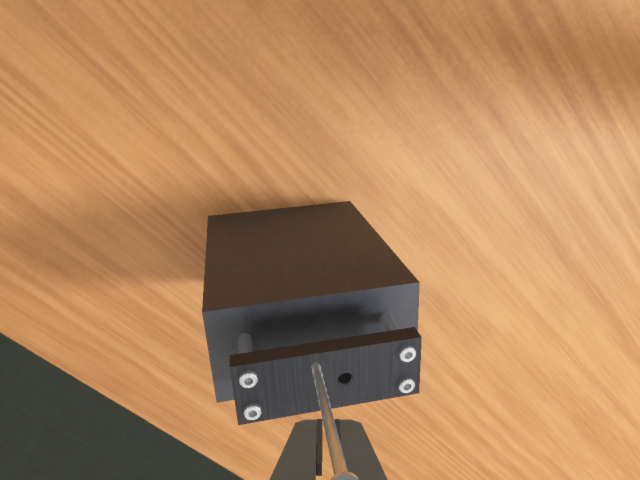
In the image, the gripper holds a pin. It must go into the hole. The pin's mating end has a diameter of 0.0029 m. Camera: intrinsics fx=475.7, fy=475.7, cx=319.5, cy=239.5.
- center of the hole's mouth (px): [345, 379]
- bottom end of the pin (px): [314, 362]
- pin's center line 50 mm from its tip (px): [333, 439]
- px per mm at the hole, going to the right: 2.8
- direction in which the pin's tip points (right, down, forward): [-0.09, -0.10, 0.99]
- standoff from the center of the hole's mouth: 0.33 cm
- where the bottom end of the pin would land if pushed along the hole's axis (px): [313, 356]
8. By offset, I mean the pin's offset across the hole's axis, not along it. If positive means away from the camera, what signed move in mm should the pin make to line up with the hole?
+14.0 mm
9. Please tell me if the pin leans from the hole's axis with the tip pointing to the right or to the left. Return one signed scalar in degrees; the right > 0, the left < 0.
1
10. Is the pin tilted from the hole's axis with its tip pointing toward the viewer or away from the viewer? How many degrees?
away, 17°
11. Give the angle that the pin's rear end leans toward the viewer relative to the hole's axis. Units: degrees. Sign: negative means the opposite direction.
17
